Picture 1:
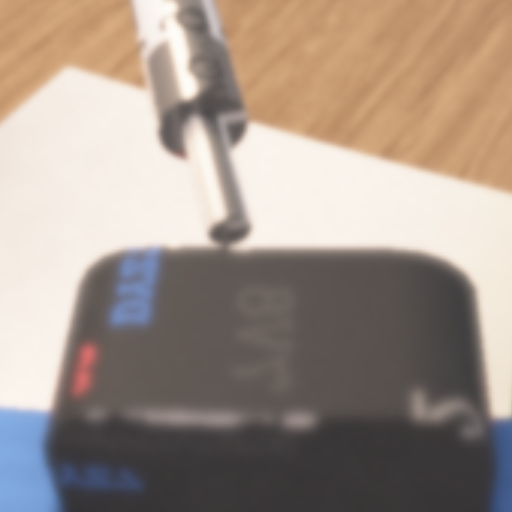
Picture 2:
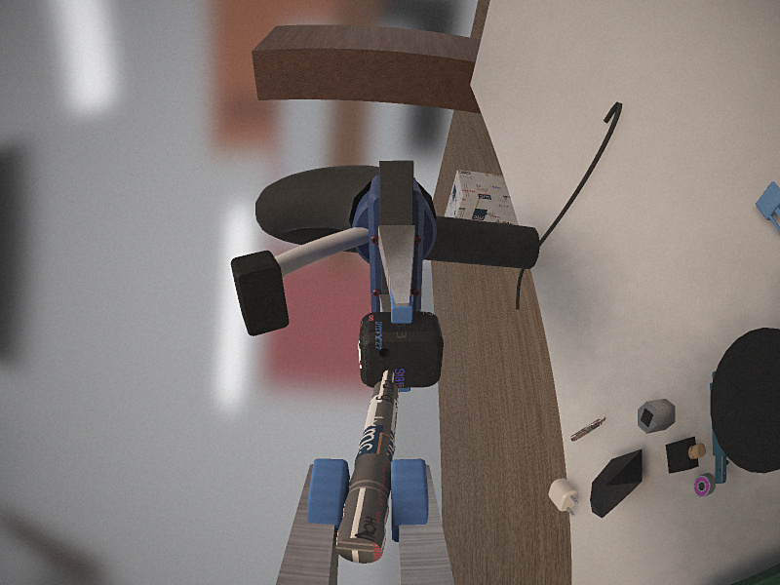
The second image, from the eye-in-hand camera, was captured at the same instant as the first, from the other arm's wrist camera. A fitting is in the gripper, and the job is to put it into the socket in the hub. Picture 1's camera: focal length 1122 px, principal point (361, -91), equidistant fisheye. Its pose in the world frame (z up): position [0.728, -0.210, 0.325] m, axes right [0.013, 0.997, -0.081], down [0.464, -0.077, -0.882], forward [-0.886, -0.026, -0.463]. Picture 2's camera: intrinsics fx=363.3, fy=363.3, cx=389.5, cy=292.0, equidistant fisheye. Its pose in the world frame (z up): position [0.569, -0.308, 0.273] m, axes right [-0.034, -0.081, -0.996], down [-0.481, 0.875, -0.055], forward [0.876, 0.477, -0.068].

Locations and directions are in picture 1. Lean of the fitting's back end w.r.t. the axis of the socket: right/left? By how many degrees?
16° left

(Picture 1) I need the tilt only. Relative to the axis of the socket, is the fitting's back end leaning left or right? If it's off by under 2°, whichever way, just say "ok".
left

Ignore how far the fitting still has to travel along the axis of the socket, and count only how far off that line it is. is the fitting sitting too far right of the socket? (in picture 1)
yes

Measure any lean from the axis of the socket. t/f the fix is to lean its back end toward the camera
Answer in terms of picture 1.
false

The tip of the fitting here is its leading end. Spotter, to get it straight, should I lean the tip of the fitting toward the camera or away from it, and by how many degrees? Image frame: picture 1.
Toward the camera, 2°
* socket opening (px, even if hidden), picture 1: (194, 314)
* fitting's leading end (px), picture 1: (230, 231)
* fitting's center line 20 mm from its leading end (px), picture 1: (189, 71)
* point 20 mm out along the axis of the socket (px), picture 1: (216, 137)
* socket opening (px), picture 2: (385, 352)
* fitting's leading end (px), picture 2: (388, 374)
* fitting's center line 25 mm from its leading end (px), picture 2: (382, 413)
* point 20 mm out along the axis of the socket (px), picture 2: (385, 391)
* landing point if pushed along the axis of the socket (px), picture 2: (388, 356)
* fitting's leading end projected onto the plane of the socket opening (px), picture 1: (220, 326)

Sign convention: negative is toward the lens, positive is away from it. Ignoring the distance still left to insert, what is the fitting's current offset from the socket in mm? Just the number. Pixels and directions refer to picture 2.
1.8
